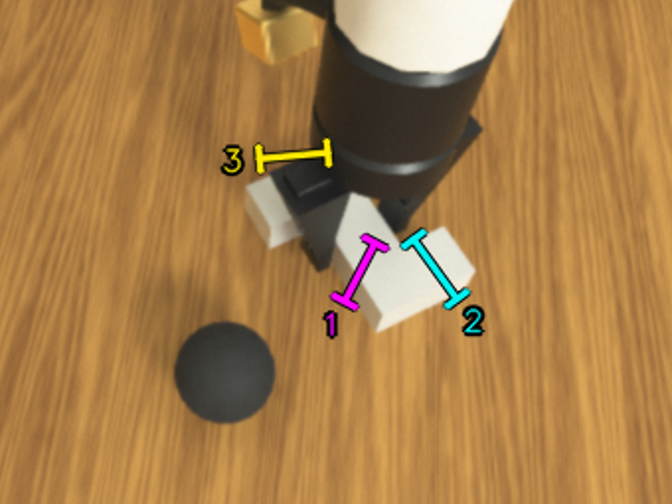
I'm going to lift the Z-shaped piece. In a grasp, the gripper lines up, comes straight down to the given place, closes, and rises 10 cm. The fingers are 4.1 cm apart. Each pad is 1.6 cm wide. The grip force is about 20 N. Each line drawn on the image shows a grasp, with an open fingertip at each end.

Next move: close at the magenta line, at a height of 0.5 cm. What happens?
A finger hits the Z-shaped piece on the way in.
